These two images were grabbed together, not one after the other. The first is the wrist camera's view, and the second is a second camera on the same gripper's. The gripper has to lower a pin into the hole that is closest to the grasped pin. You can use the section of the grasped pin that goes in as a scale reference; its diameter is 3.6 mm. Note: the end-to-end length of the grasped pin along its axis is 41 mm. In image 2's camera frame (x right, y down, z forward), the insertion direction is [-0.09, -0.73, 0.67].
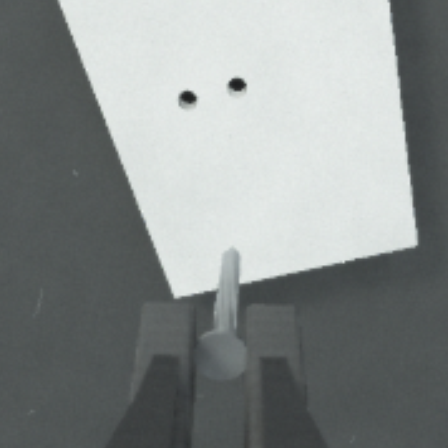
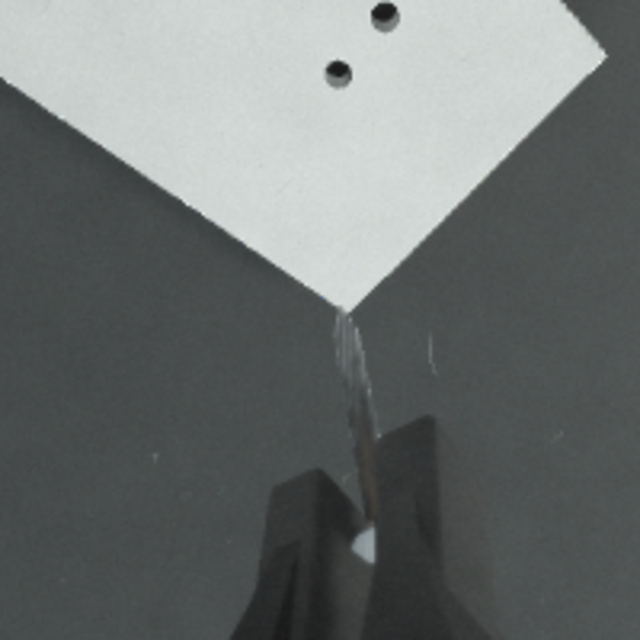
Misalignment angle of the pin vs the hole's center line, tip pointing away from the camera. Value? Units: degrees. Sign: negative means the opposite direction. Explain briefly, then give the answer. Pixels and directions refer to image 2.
If it were straight, the pin would be seen about 36° from end-on
It's seen about 42° from end-on
Its tail end leans 42 - 36 = 6° away from the camera, so its tip points towards the camera
Answer: -6
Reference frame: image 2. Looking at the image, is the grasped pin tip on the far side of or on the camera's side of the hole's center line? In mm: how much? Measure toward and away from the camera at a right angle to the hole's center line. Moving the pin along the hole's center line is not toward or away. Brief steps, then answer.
Image 2: tip at [340, 307], hole at [338, 74]
Image 1: tip at [232, 247], hole at [237, 87]
Let g be the gap along the axis, d the offset away from image 2's camera, and s the offset to the right in image 2
s ≈ -1.7 mm
In image 2 it looks 30.3 mm out along the axis: 0.37 g + 0.93 d + 0.01 s = 30.3
In image 1 it looks 29.4 mm out along the axis: 0.3 g - 0.82 d - 0.49 s = 29.4
Solving: g = 88.3 mm, d = -2.5 mm
Answer: Camera's side, 2.5 mm
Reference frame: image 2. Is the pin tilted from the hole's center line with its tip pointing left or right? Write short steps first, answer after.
Tip at [340, 307]
30 mm back along its center line: [371, 469]
If it were straight, that would be at [347, 454]
The difference has a component of 23.3 px right
At about 8.14 px/mm, that's 23.3 / 8.14 = 2.9 mm
Its tail end leans asin(2.9 / 30) = 6° that way, so its tip points left
Answer: Left
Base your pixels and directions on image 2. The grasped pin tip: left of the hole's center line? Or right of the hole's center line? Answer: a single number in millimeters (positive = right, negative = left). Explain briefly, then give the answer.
Tip at [340, 307], hole at [338, 74]
Gap along the axis ≈ 87.5 mm
Pushed straight in, it lands at [329, 63]
Its miss has a component of 8.0 px left
Scale that way ≈ 4.66 px/mm
Offset = 8.0 / 4.66 = 1.7 mm
Answer: -1.7
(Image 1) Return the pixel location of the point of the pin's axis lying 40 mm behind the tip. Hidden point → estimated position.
[221, 353]
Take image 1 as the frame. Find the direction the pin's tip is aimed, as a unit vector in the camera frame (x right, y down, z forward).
[0.01, -0.49, 0.87]
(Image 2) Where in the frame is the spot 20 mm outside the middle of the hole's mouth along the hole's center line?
[340, 116]
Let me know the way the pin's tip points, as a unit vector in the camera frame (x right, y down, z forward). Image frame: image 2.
[-0.18, -0.79, 0.58]
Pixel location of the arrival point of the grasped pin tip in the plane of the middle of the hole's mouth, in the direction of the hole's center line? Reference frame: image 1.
[237, 98]
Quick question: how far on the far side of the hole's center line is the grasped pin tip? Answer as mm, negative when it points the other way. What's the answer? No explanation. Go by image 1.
3.0
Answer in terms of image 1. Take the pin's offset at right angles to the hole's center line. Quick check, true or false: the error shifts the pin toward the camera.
False
